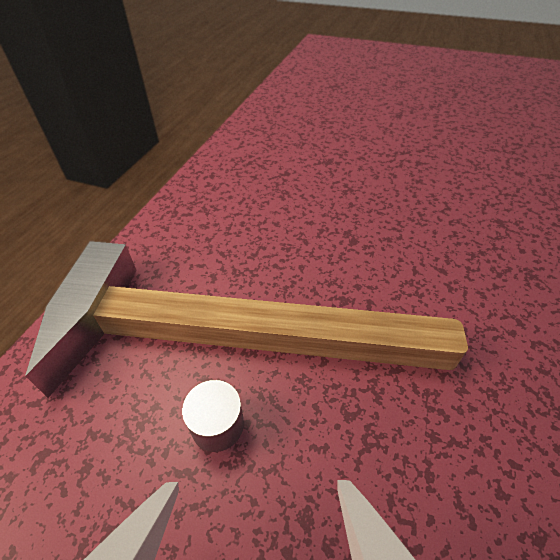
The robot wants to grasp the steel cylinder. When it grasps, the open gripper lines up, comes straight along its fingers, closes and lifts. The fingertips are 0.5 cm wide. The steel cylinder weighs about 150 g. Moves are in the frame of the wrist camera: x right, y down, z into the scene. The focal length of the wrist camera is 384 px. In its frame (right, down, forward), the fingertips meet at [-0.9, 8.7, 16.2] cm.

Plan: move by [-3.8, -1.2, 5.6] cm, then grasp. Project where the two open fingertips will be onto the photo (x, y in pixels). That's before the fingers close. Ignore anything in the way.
[138, 412] and [256, 411]

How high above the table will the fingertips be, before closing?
1.2 cm

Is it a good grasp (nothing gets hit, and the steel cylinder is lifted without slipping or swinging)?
Yes
